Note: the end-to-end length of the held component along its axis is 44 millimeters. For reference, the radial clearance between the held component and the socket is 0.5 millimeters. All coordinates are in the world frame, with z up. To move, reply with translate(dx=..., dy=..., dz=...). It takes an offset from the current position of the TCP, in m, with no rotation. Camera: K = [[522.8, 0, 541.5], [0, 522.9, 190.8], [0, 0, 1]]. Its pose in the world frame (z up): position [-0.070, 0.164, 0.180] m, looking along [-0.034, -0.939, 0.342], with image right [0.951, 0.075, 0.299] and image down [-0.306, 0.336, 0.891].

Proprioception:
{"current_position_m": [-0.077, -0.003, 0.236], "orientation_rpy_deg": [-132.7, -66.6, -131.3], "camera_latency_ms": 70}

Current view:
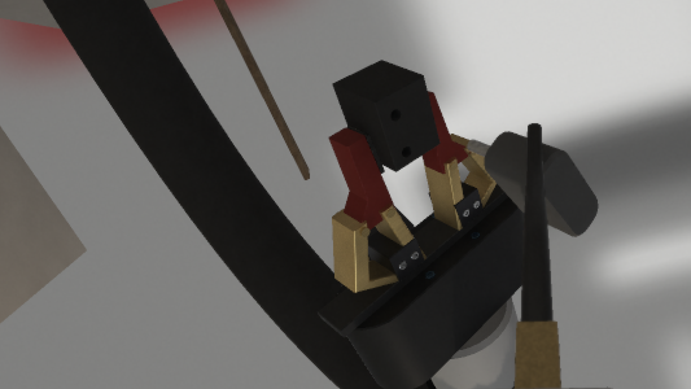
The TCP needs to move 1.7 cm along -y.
translate(dx=0.000, dy=-0.017, dz=0.000)
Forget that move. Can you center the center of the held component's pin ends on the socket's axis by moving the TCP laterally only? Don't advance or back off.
translate(dx=-0.001, dy=-0.002, dz=0.006)
